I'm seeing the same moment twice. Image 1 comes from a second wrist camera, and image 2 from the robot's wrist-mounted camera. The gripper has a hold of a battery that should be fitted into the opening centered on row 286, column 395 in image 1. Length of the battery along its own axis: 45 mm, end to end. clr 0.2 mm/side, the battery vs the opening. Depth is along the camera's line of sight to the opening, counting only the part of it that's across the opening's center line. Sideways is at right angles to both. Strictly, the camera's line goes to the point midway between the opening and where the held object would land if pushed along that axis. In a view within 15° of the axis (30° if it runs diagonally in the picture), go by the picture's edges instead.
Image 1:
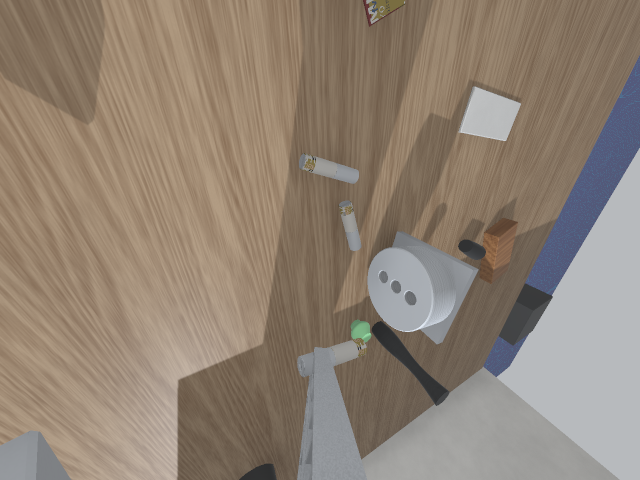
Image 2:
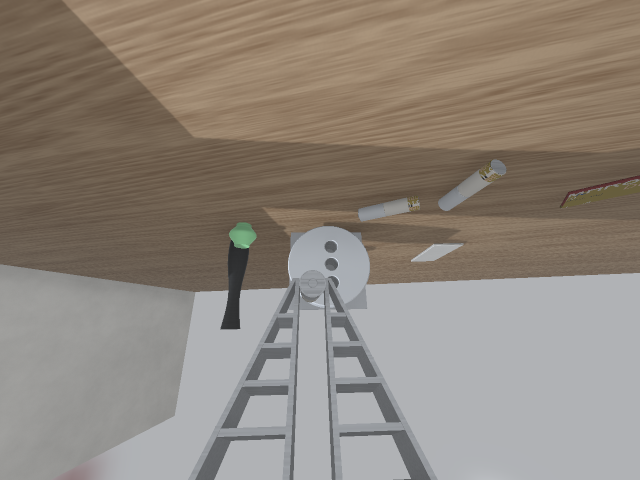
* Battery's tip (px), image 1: (361, 346)
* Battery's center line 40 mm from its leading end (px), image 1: (307, 364)
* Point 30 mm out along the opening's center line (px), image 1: (368, 291)
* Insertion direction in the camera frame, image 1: [0.88, -0.03, 0.48]
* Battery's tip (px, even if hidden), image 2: (310, 292)
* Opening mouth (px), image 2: (331, 263)
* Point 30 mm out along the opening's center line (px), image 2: (335, 254)
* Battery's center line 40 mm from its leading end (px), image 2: (312, 284)
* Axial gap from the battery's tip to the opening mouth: 53.2 mm
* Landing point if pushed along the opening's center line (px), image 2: (310, 299)
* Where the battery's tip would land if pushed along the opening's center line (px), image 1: (416, 328)
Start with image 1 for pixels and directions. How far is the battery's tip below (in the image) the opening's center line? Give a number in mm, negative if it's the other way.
33.8
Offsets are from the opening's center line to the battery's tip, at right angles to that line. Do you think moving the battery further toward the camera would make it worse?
Yes
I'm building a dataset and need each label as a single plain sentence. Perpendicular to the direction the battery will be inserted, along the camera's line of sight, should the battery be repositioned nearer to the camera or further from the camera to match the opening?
It should be repositioned further from the camera.
